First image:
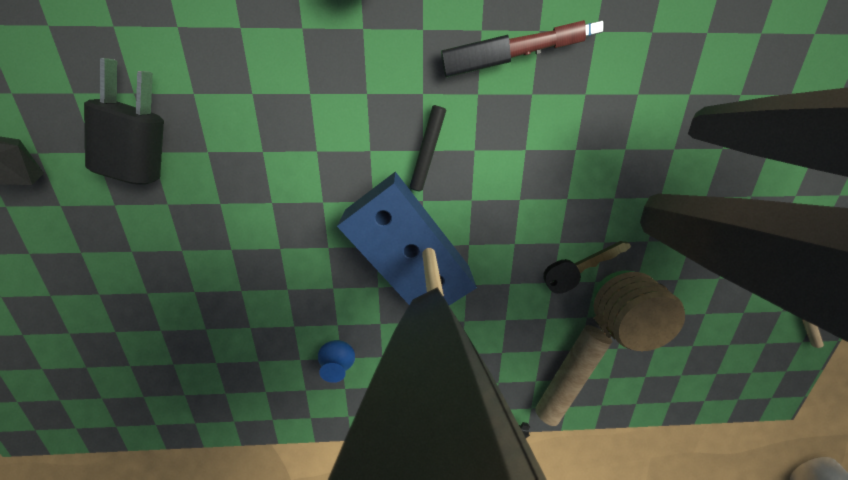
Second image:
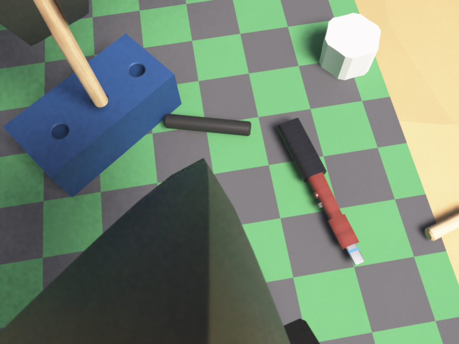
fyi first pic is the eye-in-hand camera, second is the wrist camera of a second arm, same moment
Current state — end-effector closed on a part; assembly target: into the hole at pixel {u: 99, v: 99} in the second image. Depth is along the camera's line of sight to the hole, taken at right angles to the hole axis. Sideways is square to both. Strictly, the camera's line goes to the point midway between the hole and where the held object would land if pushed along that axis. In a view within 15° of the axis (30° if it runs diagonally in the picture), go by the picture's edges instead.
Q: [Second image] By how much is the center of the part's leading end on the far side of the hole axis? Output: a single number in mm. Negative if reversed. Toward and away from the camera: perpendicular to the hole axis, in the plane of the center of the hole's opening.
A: -7.8
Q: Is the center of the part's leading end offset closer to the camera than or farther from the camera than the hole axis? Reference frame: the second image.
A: closer
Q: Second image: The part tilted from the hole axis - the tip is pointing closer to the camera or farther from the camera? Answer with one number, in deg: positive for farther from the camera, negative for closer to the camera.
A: 0
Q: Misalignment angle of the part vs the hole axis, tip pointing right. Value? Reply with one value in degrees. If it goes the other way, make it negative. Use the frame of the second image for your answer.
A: 1
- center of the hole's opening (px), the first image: (411,251)
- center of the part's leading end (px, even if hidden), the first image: (428,252)
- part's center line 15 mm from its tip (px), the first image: (431,270)
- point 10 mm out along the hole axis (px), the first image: (411,261)
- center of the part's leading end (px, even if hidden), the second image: (101,102)
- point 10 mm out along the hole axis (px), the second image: (91,84)
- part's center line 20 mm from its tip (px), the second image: (82,69)
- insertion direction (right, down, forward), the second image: [0.02, 0.39, 0.92]
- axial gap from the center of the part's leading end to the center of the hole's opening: 8.2 mm
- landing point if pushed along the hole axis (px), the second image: (107,113)
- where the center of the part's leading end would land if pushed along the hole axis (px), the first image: (427,244)
